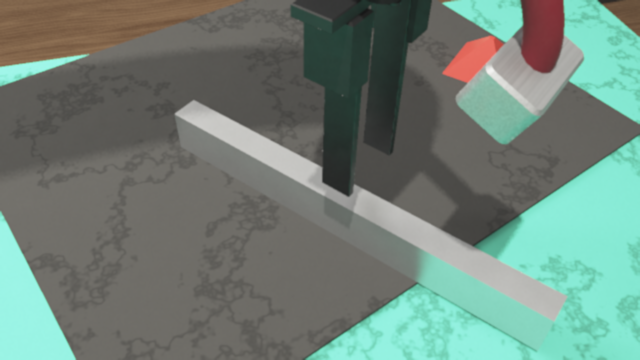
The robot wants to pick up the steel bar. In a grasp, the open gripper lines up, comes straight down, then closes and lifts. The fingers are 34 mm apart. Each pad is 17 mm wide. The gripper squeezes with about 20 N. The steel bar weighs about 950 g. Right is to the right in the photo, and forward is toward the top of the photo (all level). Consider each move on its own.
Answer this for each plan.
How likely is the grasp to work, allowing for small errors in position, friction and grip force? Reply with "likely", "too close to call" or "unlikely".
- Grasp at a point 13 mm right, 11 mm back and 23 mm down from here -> too close to call
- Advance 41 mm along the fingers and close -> likely
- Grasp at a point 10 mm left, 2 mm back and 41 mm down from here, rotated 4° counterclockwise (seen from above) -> likely
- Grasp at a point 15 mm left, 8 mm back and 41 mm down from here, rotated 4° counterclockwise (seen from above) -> unlikely
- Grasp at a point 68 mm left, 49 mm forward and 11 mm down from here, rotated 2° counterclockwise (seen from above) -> unlikely
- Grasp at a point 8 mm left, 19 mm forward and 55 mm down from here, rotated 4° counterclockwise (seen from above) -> unlikely
